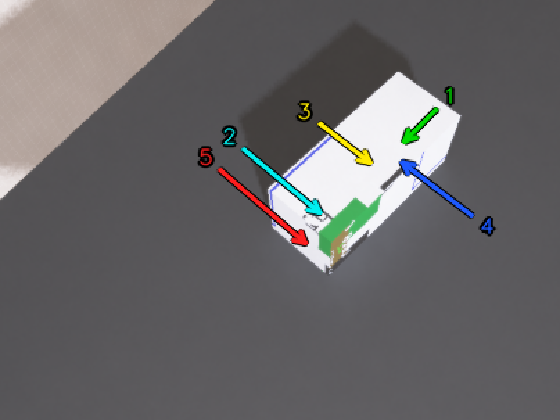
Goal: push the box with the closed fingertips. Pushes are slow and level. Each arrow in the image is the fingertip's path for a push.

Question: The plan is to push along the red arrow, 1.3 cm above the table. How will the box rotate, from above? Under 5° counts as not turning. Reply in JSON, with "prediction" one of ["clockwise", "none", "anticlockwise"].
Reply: {"prediction": "anticlockwise"}
